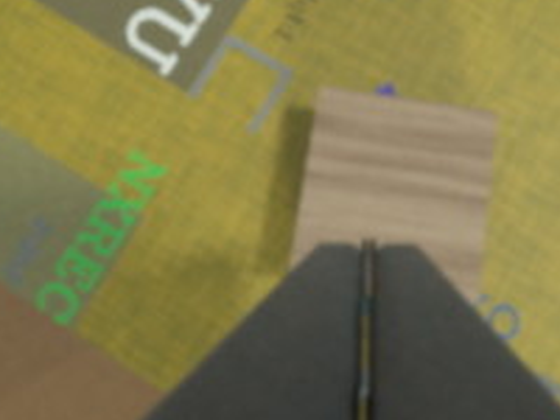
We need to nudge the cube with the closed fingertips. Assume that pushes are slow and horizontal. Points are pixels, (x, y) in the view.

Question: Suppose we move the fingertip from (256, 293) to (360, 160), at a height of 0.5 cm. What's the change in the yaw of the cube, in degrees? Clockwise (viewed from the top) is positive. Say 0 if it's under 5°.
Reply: 27
